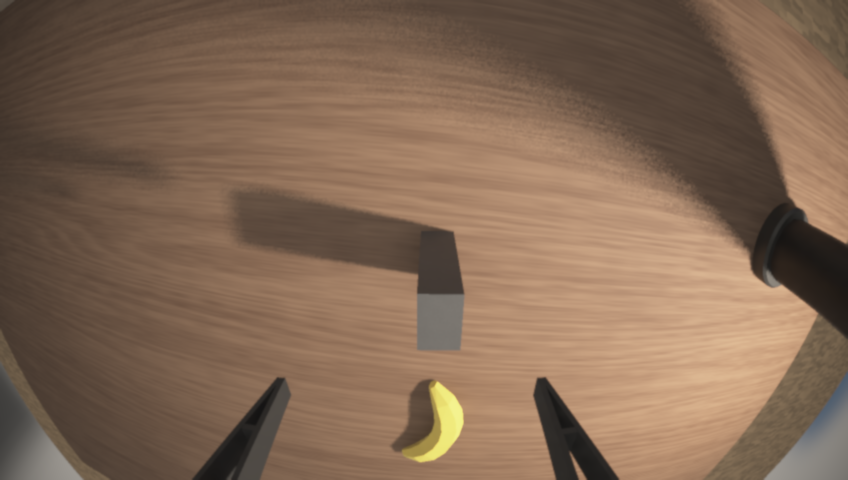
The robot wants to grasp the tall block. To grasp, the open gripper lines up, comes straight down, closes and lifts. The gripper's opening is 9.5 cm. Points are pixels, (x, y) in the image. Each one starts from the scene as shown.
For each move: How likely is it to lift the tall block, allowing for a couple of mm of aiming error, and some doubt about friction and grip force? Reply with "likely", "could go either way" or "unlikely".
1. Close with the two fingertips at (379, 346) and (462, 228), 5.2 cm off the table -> unlikely
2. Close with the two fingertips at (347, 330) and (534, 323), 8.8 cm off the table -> unlikely
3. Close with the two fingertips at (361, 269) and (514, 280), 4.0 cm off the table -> likely
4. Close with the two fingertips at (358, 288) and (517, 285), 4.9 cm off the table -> likely
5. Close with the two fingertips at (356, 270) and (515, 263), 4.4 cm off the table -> likely
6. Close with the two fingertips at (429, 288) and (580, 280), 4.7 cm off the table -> unlikely
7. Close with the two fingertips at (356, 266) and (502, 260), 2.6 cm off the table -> likely
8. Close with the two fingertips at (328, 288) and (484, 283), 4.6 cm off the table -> likely
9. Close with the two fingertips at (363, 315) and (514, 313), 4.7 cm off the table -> could go either way
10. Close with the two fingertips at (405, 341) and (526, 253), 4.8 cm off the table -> unlikely
